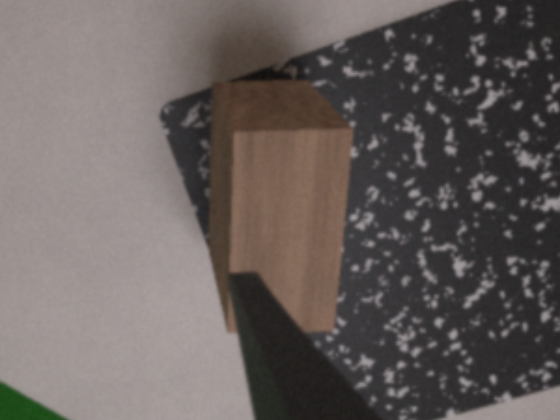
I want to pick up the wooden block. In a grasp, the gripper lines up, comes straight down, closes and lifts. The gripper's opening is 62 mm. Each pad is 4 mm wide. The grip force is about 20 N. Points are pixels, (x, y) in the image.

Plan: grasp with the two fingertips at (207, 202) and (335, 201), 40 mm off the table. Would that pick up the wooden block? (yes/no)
yes
